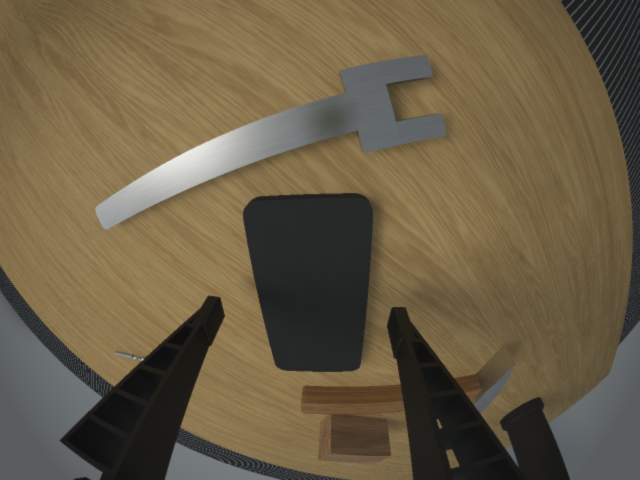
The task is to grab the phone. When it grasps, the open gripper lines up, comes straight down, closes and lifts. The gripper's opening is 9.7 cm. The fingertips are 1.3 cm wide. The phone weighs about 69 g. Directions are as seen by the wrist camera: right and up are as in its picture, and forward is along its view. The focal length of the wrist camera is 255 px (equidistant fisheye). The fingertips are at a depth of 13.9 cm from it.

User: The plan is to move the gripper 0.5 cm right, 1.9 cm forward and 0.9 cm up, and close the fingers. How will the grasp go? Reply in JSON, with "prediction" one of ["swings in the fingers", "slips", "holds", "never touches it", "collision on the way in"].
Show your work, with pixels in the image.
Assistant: Open fingertips: [239, 287] and [388, 295]
Their height above the table: 0.5 cm
Way in: clear.
The fingers overlap it by 0.4 cm from their tips.
Width at the pads: 6.9 cm
Once gripped, the pads press on it head-on.
Weight: about 69 g
Center of mass: [313, 304], 1.1 cm horizontally from the middle of where it's gripped
The pads can hold that.
Answer: {"prediction": "holds"}

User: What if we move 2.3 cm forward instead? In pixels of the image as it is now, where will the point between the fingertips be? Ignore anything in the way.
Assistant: [306, 304]

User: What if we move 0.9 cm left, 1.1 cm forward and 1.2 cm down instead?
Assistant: [291, 327]

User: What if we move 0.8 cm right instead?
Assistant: [318, 314]
